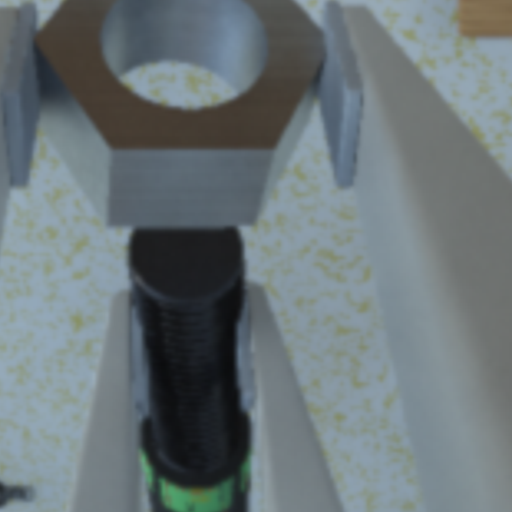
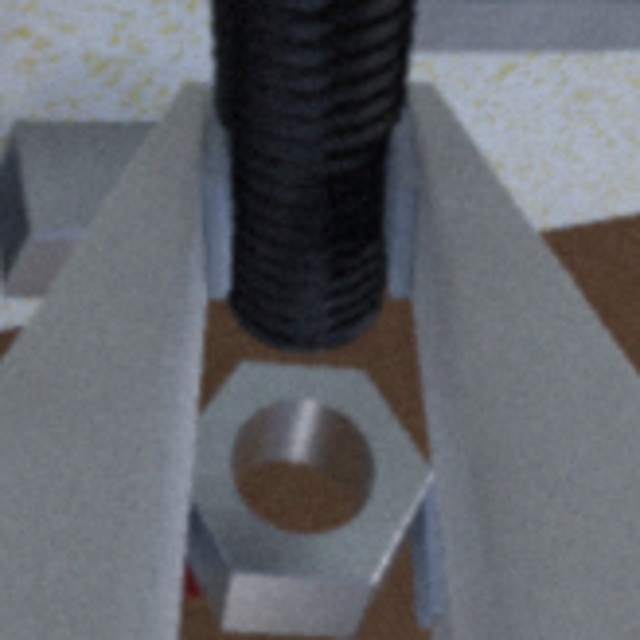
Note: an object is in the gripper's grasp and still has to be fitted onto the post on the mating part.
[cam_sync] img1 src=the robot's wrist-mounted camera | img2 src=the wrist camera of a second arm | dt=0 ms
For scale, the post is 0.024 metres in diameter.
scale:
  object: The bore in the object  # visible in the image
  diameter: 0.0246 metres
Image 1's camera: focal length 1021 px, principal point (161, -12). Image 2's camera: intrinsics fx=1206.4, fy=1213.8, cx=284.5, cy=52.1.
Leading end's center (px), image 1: (174, 121)
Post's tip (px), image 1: (185, 247)
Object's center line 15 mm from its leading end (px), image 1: (181, 62)
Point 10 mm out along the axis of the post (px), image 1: (184, 220)
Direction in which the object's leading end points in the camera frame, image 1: [-0.07, 0.68, 0.73]
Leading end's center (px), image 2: (303, 463)
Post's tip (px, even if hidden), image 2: (304, 287)
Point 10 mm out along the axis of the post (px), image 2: (302, 327)
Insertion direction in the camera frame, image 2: [0.01, -0.73, -0.68]
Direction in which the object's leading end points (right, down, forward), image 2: [0.12, -0.74, -0.66]
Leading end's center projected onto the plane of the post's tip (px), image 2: (309, 305)
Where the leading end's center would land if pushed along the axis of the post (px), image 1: (182, 262)
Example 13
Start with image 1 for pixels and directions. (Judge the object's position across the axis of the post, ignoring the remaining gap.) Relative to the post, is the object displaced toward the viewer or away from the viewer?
Toward the viewer
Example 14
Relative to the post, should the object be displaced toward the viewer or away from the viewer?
Away from the viewer
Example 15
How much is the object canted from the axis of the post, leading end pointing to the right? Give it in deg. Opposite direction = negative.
-6
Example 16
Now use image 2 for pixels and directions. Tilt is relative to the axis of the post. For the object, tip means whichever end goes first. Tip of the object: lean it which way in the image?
Left
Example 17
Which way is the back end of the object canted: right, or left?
It's canted left.
